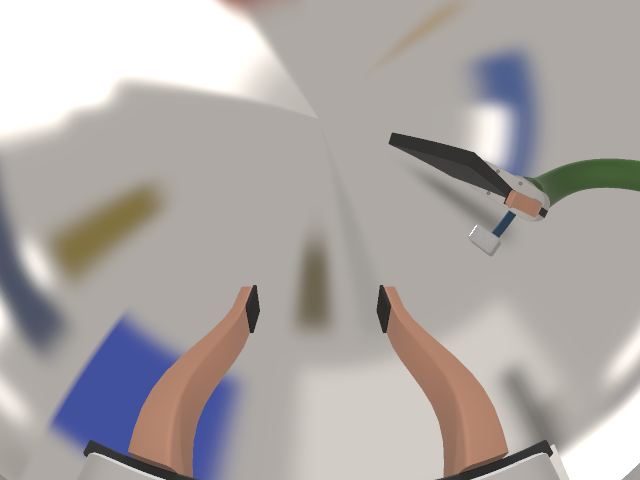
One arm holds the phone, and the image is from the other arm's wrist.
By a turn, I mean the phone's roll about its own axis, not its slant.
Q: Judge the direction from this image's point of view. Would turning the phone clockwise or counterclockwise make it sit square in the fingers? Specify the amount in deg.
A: clockwise, 8°
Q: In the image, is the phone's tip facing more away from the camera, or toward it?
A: toward
